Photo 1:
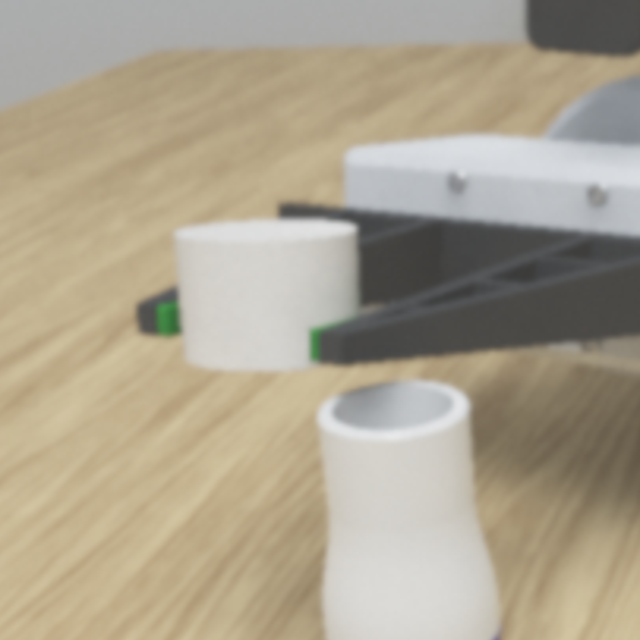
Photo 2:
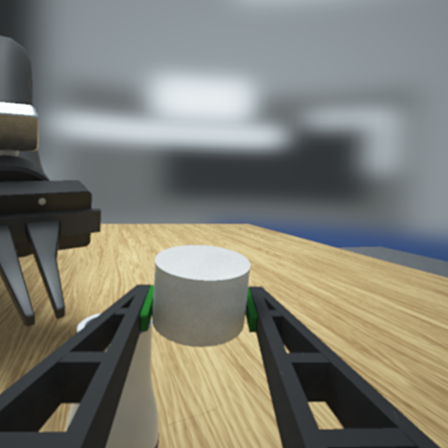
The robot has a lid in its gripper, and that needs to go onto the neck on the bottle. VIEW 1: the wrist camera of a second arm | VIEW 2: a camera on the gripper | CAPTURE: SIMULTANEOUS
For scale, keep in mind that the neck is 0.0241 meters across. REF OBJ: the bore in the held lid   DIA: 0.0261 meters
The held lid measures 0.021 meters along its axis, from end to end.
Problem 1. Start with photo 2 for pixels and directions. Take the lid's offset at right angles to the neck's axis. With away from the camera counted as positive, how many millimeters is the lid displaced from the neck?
-9 mm
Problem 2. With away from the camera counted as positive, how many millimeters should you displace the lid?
9 mm
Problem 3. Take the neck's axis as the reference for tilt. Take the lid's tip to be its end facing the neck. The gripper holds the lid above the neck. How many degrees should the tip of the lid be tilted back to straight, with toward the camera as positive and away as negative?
+9°
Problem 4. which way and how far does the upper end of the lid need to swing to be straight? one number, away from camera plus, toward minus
+9°
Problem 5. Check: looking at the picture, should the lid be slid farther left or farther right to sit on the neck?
Farther left
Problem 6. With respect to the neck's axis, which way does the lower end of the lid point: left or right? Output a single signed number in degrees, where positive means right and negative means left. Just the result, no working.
-1
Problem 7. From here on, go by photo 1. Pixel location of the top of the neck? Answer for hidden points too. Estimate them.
(393, 407)
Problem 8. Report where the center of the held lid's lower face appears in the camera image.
(273, 354)
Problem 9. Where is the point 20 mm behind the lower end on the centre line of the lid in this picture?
(265, 234)
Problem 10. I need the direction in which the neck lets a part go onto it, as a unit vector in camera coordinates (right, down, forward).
[0.06, 0.86, 0.51]
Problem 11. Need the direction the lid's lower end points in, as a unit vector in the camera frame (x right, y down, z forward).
[0.02, 0.93, 0.38]
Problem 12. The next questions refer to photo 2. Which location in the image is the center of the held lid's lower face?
(198, 319)
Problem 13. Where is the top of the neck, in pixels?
(116, 322)
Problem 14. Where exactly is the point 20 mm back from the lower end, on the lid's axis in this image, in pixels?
(203, 262)
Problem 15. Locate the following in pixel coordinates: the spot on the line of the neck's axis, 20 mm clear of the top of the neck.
(117, 264)
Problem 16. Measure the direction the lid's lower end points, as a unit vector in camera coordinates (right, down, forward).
[-0.09, 0.98, 0.19]
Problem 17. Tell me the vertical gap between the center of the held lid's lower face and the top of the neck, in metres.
0.003 m
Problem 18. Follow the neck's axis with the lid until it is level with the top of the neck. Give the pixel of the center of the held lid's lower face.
(198, 329)
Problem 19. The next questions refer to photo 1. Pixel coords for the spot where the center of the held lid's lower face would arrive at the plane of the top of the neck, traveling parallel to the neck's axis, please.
(276, 373)
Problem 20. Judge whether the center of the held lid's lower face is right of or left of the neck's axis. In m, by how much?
Left, 0.019 m
